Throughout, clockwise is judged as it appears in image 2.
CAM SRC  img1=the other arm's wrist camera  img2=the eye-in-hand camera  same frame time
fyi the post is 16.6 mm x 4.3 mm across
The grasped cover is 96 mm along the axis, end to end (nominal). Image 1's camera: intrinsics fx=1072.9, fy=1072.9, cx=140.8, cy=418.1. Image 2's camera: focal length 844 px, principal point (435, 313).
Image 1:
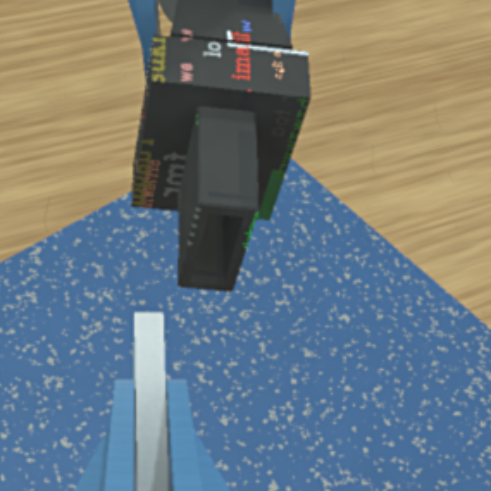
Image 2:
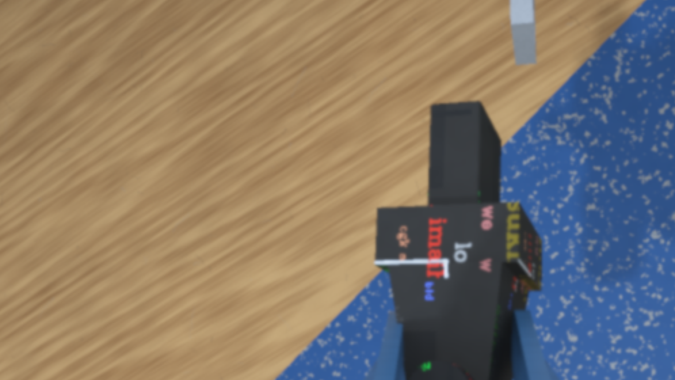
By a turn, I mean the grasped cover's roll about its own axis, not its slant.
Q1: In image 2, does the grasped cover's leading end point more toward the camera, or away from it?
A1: Away
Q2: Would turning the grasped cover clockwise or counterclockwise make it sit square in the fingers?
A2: Clockwise
